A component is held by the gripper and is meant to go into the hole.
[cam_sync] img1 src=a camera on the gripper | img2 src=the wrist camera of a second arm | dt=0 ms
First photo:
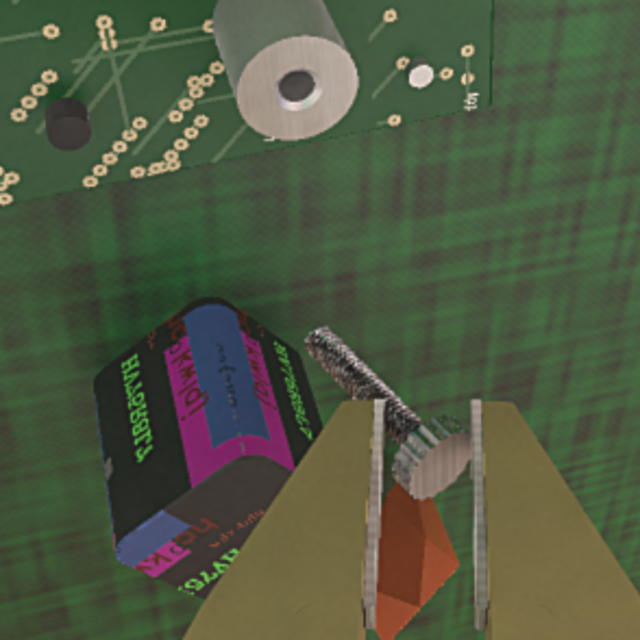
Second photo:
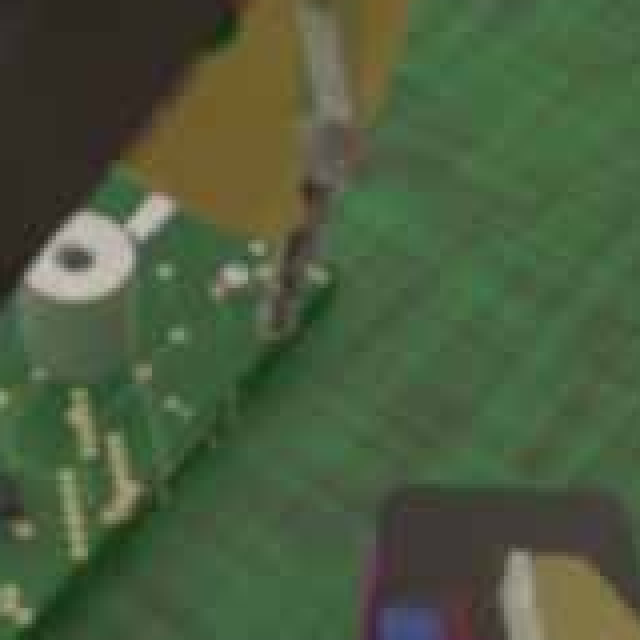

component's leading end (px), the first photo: (317, 338)
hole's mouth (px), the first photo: (298, 89)
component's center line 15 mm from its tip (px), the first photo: (390, 412)
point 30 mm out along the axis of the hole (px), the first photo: (369, 258)
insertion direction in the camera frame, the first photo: [-0.32, -0.60, 0.73]
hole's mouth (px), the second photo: (75, 255)
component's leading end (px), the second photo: (273, 325)
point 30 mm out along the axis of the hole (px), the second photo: (70, 79)
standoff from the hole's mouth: 10.6 mm
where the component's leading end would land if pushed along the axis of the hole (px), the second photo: (269, 383)
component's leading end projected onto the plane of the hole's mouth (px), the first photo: (297, 281)

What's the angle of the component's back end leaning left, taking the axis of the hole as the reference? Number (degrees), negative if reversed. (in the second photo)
-12

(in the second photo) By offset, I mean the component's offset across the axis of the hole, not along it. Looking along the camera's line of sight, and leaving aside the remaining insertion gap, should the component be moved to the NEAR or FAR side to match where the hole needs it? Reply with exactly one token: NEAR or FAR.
FAR

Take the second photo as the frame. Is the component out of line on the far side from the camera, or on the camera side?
On the camera side, 19.2 mm.

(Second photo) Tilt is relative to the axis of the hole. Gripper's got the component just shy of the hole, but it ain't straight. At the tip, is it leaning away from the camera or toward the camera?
Toward

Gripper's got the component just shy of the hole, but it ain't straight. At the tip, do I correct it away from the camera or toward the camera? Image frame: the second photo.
Away

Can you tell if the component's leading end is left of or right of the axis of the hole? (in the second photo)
right

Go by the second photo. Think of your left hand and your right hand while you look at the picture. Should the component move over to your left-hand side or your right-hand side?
It should move over to the left-hand side.

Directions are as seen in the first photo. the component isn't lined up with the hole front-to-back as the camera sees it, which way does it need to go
forward, toward the camera

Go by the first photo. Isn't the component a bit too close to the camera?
No
